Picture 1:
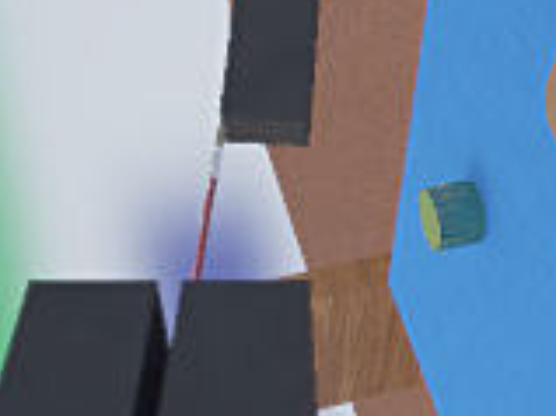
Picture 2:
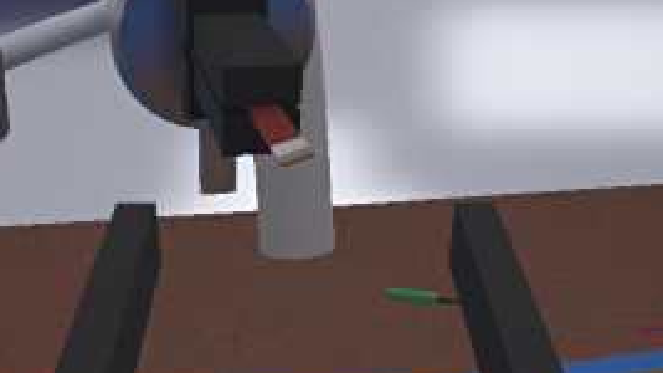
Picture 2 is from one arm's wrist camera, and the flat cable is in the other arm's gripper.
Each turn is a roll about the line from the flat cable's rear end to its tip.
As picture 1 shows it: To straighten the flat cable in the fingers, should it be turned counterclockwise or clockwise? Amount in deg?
counterclockwise, 14 degrees
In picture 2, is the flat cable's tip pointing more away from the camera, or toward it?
toward
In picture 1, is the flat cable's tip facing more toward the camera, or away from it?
away
